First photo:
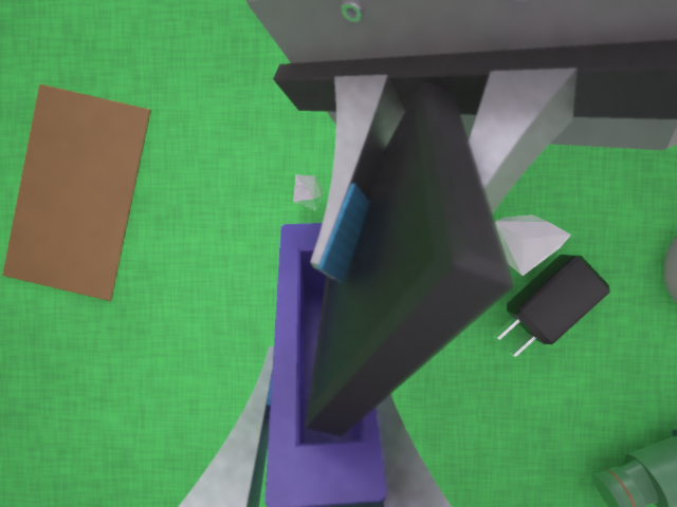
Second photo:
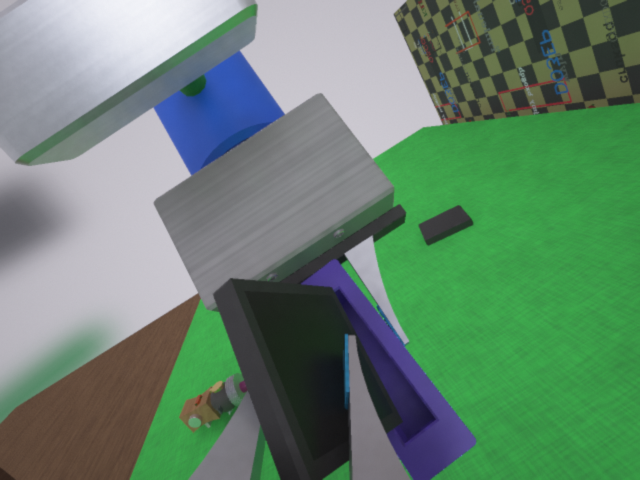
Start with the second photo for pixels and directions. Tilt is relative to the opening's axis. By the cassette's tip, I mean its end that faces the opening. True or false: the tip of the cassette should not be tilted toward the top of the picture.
True
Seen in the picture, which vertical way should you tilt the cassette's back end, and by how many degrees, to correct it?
Up, 11.2°
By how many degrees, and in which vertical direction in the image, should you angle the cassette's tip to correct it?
11.2° down
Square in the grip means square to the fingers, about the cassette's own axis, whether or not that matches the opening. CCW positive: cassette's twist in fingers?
+33.0°
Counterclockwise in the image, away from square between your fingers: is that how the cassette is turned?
Yes
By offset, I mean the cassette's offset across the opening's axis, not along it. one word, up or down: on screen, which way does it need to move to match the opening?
down
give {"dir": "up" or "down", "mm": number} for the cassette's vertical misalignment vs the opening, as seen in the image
{"dir": "up", "mm": 1.5}
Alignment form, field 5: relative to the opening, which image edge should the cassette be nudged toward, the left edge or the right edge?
Right edge
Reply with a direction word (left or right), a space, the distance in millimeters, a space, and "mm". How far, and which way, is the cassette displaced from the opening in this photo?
left 3.5 mm
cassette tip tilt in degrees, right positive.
18.2
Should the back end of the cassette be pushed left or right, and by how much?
Right, 18.2°
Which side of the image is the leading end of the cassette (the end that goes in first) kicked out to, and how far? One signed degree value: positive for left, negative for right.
-18.2°
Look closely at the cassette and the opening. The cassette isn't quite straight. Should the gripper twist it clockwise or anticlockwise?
anticlockwise
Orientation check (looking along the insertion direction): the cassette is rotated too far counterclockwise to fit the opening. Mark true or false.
False
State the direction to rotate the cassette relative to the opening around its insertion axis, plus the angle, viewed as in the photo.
counterclockwise, 8.5°
